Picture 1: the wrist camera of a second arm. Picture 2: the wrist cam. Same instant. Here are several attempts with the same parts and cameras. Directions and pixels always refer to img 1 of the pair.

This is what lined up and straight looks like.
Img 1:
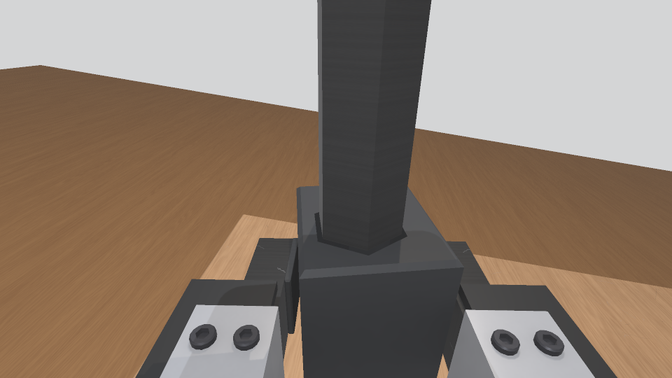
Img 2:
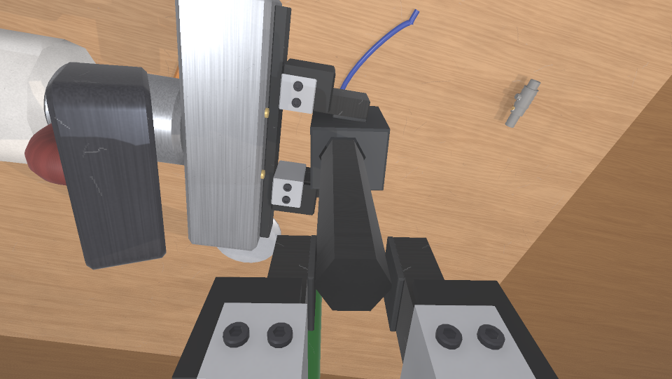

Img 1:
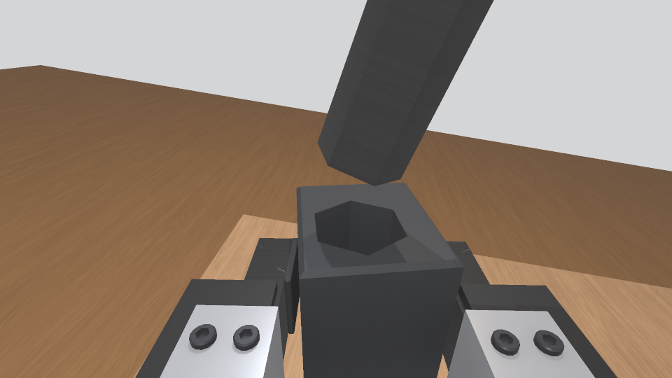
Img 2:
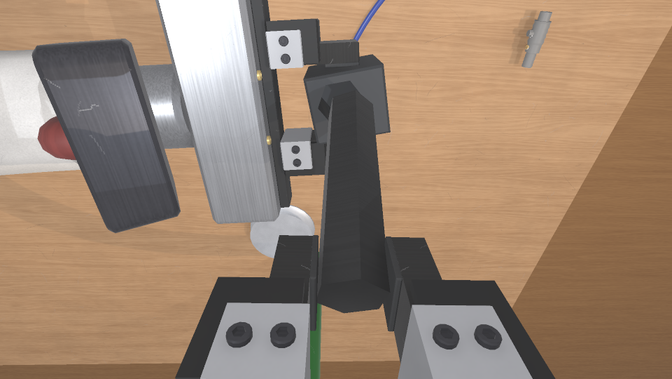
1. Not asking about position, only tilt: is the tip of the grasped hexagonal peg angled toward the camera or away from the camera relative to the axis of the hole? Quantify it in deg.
away, 2°
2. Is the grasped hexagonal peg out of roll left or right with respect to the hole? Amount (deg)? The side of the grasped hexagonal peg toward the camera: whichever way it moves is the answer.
right, 9°
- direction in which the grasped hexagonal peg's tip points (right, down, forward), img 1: [-0.33, 0.81, 0.48]
